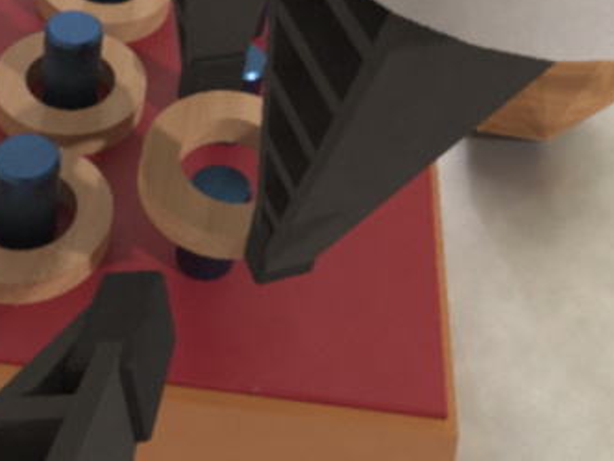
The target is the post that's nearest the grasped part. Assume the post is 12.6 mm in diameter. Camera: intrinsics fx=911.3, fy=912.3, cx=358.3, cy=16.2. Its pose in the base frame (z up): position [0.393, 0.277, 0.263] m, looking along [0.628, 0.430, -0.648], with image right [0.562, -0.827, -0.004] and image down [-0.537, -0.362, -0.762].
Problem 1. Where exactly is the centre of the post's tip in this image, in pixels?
[221, 186]
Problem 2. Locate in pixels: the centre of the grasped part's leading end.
[226, 182]
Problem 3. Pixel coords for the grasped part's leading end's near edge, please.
[208, 257]
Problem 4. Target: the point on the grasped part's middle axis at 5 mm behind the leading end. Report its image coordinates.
[230, 167]
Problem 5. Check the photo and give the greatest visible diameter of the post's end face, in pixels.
55
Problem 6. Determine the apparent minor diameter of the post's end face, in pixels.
43
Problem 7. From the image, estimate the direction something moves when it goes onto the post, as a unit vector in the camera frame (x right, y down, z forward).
[-0.24, 0.74, 0.63]
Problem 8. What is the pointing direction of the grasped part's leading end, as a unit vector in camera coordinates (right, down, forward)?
[-0.26, 0.71, 0.66]
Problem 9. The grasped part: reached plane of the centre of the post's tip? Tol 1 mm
yes
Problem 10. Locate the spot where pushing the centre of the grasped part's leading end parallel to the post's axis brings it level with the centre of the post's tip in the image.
[226, 185]
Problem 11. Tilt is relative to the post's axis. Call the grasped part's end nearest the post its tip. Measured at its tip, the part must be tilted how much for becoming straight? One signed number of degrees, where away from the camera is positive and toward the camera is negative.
-2°
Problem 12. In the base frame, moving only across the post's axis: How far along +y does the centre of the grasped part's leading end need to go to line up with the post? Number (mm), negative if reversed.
0
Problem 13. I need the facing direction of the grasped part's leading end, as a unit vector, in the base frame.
[-0.11, 0.24, -0.96]
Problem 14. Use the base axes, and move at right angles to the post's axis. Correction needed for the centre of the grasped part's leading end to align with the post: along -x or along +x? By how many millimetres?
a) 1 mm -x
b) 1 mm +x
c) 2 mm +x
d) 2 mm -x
a
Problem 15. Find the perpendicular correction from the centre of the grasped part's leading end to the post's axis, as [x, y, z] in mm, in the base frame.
[-0.8, 0.4, 0.2]
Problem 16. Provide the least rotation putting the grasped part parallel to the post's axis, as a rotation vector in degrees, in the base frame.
[-2, 1, 1]
